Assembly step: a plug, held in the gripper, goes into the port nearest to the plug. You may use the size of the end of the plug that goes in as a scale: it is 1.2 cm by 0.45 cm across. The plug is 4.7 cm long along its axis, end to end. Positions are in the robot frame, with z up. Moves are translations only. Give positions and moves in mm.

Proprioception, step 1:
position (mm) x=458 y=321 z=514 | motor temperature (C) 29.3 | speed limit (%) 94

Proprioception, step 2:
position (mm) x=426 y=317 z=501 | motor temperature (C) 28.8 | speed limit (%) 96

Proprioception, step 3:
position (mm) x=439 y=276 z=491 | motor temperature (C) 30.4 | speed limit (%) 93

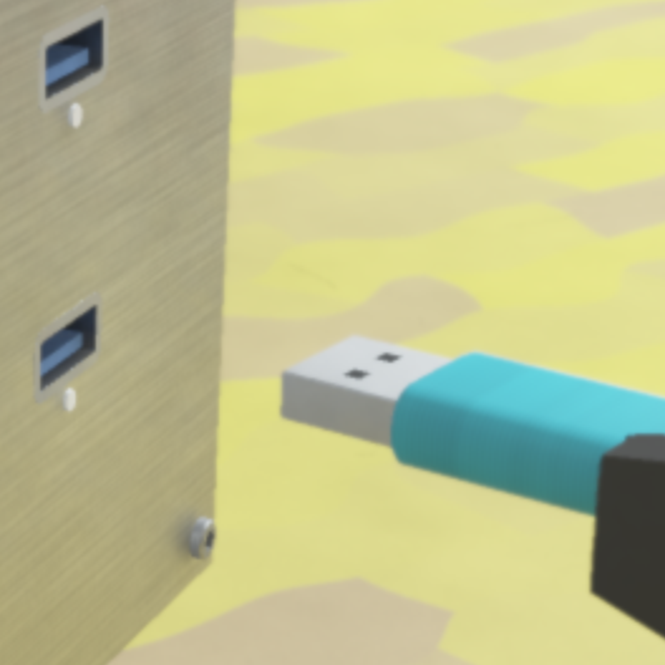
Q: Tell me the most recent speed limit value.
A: 93%
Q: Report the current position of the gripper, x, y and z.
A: x=439 y=276 z=491
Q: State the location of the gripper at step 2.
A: x=426 y=317 z=501
